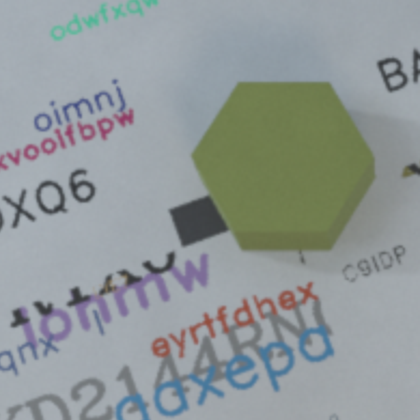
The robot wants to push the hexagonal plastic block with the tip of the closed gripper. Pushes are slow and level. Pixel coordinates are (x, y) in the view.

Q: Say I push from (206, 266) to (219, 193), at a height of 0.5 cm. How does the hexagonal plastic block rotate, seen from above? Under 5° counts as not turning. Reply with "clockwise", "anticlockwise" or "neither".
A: clockwise
